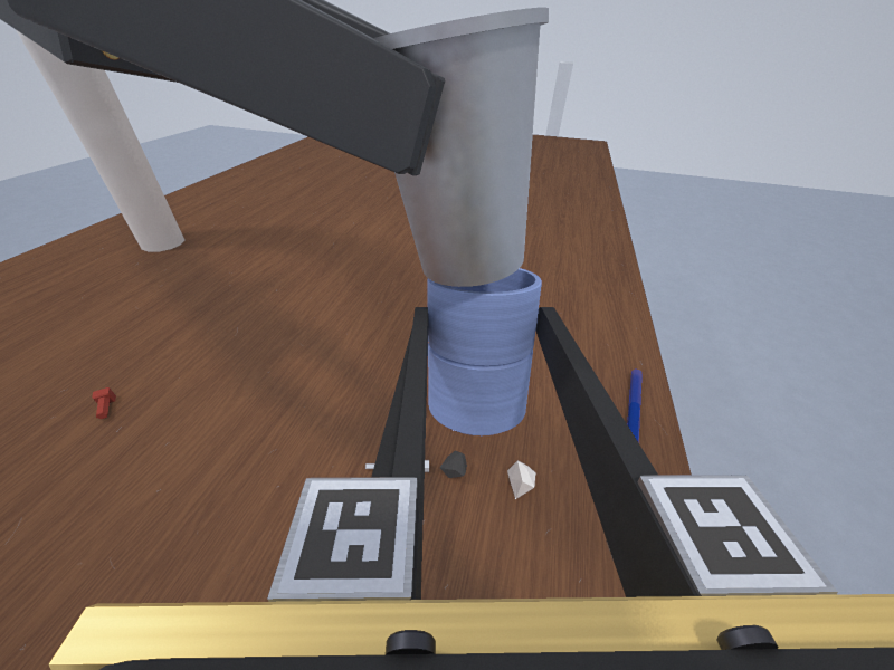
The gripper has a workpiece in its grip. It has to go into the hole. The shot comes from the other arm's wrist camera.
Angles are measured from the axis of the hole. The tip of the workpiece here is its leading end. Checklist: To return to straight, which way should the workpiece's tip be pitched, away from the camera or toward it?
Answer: The tip should be pitched 13° toward the camera.
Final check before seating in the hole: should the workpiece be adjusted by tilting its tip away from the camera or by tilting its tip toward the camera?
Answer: It should be adjusted by tilting its tip 13° toward the camera.
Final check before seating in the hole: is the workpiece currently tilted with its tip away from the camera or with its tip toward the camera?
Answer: It is tilted with its tip 13° away from the camera.
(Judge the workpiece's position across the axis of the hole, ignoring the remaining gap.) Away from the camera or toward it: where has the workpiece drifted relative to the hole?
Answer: Toward it
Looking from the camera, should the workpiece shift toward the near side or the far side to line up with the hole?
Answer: Far side
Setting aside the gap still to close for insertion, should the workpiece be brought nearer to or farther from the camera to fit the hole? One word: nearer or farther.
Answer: farther
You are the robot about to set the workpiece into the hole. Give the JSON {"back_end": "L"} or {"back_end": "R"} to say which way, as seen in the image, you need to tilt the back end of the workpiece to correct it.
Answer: {"back_end": "R"}
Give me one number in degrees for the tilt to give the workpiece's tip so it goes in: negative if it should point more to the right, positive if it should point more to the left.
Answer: +8°
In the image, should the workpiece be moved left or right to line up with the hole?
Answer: Right
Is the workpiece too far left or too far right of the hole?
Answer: left
